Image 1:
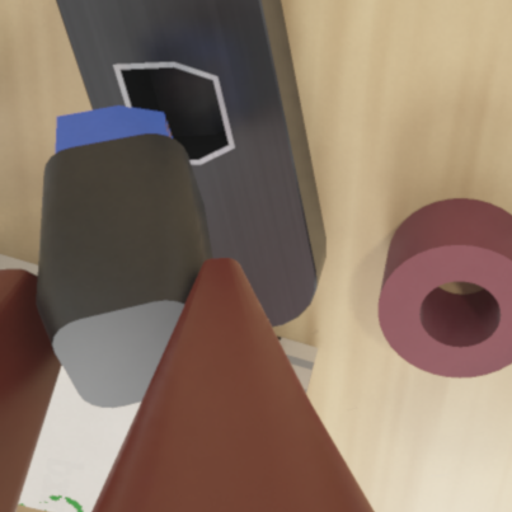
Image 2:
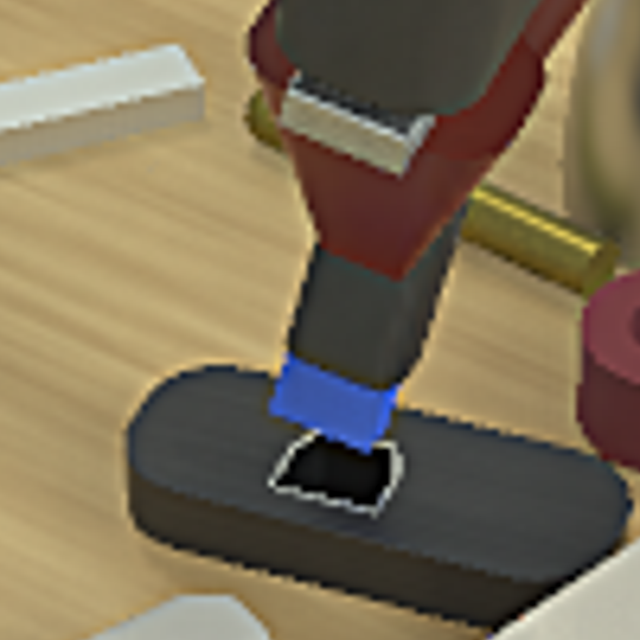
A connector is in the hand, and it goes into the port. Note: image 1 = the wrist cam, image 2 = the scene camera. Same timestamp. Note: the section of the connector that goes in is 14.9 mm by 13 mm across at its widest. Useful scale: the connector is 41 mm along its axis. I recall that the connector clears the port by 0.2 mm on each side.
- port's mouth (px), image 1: (178, 115)
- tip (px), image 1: (126, 151)
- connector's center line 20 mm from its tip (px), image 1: (131, 237)
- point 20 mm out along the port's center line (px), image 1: (133, 172)
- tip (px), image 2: (332, 417)
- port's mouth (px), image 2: (341, 468)
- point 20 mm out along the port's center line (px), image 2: (340, 358)
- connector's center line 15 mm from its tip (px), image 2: (361, 322)
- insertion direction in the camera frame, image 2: [-0.01, 0.68, 0.73]
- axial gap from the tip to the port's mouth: 12 mm
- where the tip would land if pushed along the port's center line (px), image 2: (333, 484)
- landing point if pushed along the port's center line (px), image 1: (154, 117)
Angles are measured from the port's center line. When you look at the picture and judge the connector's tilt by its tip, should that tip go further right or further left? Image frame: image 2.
The tip should go further right.
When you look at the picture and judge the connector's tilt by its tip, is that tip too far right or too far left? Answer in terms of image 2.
The tip is too far left.
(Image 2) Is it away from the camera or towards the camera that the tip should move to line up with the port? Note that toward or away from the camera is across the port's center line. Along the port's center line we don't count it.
away
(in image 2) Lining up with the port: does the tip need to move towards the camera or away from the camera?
away
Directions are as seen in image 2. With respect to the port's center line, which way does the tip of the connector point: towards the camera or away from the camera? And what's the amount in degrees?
13° towards
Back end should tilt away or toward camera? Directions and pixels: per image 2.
toward
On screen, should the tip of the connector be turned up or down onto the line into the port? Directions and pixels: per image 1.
down
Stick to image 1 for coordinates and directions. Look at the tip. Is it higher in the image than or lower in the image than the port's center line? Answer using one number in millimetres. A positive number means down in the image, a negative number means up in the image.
0
